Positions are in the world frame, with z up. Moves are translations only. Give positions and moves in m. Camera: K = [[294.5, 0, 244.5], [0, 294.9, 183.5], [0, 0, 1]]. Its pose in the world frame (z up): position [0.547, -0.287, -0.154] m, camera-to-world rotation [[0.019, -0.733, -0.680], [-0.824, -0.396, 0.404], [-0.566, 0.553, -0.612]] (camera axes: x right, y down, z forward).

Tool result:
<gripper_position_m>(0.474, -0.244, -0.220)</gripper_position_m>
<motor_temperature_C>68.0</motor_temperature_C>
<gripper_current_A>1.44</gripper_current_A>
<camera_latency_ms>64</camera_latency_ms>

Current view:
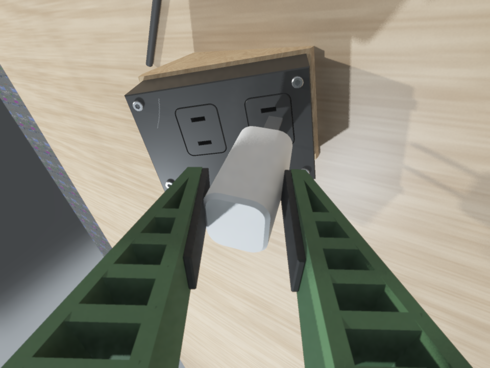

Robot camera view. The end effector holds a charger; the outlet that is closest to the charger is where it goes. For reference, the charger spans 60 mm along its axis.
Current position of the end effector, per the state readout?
(0.474, -0.244, -0.220)
